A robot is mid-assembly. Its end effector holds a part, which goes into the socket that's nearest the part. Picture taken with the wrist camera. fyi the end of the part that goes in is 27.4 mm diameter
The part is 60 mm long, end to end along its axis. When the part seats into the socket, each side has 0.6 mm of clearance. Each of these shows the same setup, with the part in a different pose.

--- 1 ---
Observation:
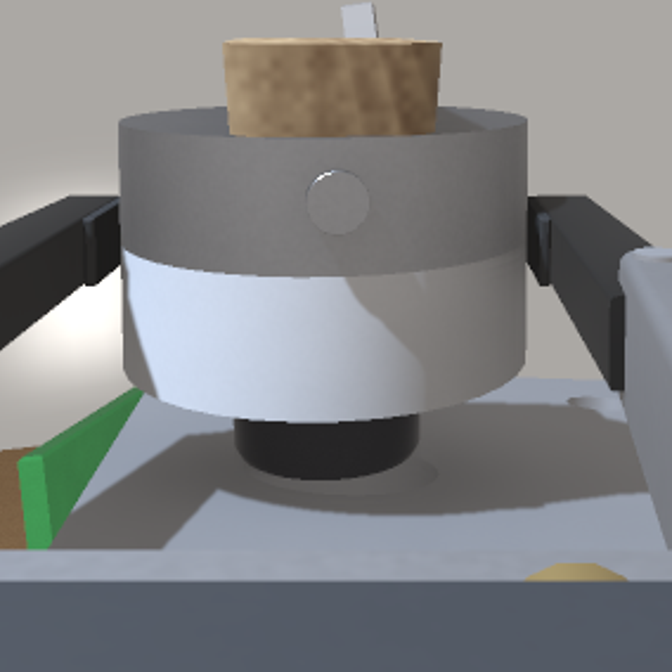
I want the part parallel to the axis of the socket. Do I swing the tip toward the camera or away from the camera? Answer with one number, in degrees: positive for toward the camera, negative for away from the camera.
9
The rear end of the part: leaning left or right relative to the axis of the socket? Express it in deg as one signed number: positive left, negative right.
4
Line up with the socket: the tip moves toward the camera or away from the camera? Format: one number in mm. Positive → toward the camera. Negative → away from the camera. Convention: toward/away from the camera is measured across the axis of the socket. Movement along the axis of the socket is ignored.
2
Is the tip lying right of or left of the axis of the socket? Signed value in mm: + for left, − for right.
2

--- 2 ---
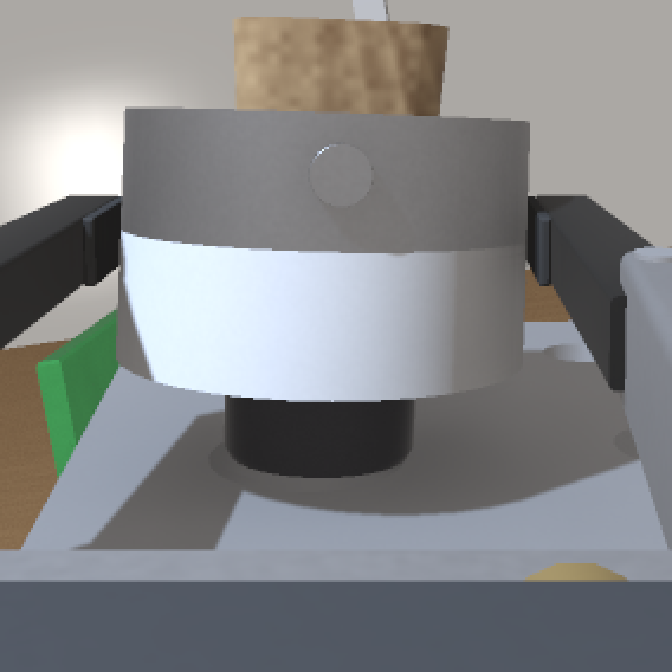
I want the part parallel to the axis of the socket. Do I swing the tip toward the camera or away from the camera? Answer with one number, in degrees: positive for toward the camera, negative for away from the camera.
-3
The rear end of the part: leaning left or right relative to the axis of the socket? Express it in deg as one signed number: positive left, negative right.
-1
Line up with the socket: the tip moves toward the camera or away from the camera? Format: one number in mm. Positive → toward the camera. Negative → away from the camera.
-2
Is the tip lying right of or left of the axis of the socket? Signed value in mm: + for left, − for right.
-2

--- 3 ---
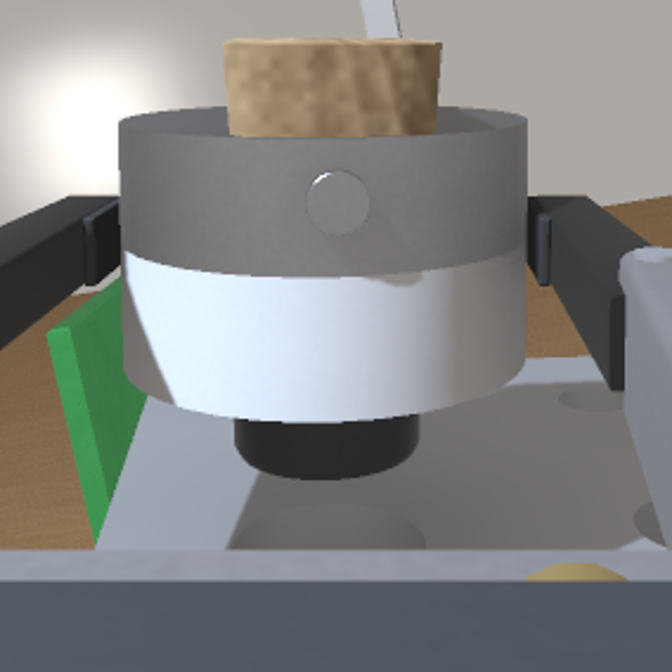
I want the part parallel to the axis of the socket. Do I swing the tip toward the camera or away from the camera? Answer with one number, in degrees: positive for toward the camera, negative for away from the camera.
0
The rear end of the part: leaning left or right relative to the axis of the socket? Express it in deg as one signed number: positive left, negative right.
0
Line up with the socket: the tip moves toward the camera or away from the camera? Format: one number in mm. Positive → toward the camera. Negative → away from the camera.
2
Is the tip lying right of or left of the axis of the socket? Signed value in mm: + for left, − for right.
0

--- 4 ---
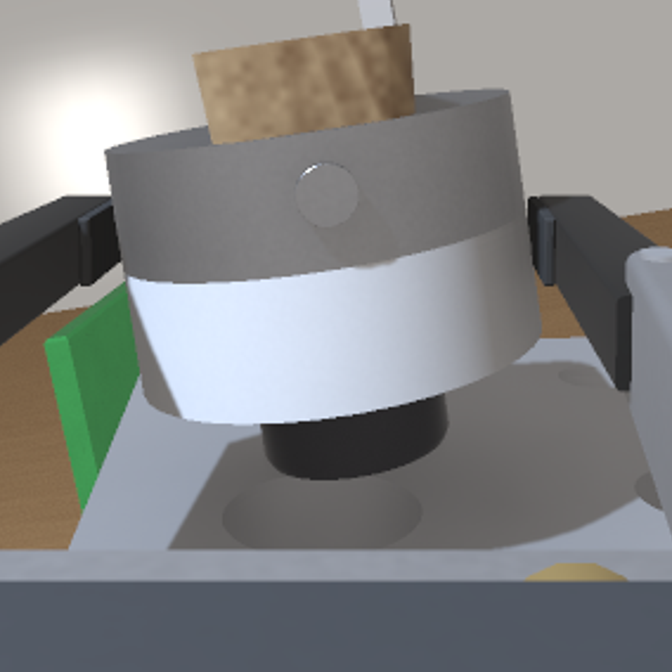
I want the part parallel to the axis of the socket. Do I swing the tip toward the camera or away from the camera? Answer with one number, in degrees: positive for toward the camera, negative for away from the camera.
-1
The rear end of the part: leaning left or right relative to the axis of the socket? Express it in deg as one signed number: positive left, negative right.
8
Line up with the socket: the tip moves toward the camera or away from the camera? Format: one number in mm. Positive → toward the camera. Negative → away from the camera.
5
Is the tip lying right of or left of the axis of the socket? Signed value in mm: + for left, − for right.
-5

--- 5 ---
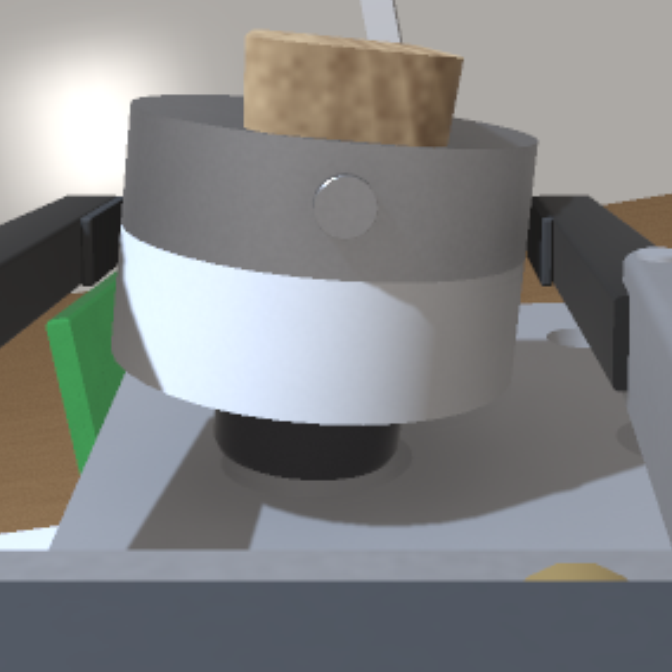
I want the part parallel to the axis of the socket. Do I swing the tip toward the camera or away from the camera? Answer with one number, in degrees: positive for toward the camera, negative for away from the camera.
1
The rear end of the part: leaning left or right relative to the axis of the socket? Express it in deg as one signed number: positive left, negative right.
-6
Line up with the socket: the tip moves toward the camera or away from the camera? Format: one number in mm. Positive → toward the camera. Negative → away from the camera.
-2
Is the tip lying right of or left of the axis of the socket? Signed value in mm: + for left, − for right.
2

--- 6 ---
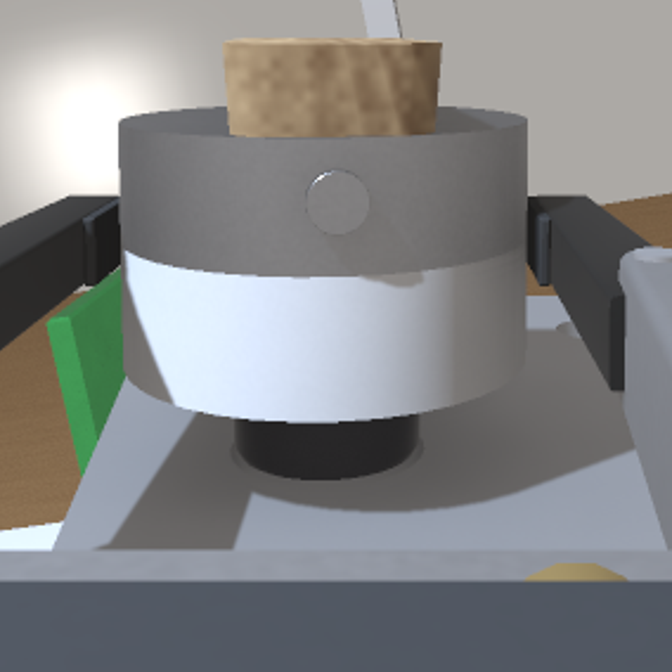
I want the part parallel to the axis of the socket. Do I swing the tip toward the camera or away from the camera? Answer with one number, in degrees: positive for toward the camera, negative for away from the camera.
0
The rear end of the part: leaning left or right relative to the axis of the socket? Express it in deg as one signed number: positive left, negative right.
0
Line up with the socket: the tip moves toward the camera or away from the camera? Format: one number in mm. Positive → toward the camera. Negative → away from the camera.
0
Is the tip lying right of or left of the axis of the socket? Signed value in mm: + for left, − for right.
0
